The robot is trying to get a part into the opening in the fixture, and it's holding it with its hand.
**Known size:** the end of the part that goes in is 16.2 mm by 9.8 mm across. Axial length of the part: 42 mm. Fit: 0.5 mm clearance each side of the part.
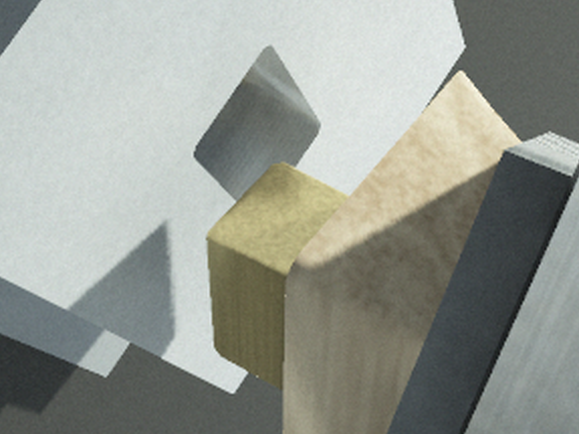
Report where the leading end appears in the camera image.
x=243, y=259
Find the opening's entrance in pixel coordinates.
x=262, y=139
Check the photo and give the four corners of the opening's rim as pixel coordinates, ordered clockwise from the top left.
x=269, y=40, x=323, y=126, x=257, y=223, x=190, y=154
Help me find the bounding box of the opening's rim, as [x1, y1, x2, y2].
[190, 40, 323, 223]
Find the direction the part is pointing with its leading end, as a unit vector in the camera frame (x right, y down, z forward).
[-0.88, -0.46, 0.15]
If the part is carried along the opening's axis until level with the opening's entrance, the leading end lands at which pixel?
x=201, y=232
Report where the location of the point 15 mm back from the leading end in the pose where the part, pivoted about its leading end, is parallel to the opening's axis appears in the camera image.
x=392, y=351
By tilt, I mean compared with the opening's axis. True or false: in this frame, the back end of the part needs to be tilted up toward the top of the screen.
False
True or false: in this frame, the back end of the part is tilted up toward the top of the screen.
True
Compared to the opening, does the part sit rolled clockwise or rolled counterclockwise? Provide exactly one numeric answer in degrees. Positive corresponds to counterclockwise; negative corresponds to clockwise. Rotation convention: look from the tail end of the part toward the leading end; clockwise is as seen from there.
-28
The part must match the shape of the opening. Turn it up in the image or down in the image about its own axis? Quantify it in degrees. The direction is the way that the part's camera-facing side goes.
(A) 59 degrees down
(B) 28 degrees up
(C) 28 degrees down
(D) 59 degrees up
C
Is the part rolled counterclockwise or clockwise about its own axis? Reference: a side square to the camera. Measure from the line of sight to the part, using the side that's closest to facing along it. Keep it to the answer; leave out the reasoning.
Clockwise
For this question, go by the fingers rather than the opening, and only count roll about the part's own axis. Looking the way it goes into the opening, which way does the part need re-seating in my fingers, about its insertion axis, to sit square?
Clockwise
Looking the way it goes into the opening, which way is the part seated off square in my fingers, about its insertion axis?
Counterclockwise
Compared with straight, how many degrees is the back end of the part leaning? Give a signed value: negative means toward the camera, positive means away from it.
+2°
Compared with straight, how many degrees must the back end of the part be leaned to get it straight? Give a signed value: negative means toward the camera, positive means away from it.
-2°
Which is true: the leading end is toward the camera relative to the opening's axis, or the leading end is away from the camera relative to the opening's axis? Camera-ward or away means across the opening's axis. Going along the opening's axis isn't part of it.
Toward
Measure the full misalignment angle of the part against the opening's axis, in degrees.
4 degrees
